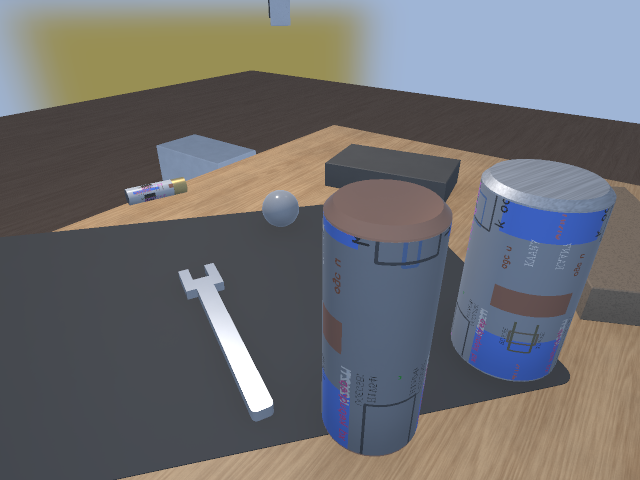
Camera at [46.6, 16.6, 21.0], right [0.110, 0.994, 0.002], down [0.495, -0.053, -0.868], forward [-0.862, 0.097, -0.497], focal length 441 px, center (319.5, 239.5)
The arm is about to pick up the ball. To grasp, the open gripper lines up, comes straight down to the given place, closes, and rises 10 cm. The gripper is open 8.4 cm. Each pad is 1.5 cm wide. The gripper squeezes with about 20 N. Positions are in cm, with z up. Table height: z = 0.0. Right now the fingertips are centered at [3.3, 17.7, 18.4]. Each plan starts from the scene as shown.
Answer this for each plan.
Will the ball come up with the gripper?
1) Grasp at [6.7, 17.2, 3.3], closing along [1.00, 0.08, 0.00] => No.
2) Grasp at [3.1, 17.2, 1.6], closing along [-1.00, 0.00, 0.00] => No.
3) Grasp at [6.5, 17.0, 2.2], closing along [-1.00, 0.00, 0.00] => Yes.
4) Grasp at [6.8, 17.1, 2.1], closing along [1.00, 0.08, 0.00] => Yes.
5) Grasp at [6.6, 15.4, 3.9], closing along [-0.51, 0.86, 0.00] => No.
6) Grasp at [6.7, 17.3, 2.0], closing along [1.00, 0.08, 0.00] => Yes.
